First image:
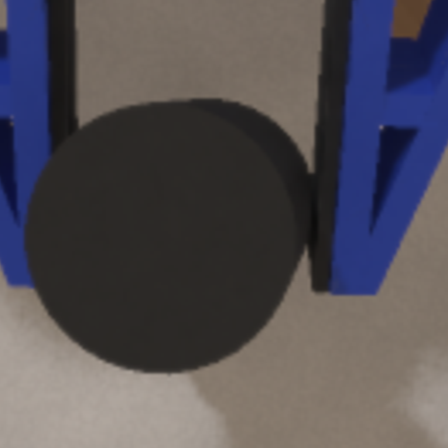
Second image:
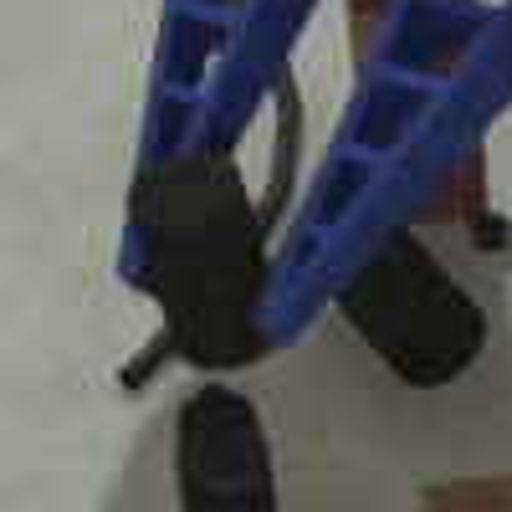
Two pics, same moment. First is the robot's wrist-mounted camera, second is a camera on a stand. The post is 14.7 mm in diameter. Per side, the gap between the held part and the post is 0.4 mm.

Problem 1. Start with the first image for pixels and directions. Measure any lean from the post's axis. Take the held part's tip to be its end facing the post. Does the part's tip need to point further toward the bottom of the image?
Yes

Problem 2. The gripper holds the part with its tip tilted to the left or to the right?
The tip is tilted to the right.

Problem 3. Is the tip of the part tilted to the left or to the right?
The tip is tilted to the right.

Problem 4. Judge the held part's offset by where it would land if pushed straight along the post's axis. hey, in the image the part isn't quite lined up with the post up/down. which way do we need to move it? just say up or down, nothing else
down

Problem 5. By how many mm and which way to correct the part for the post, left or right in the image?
3.0 mm left
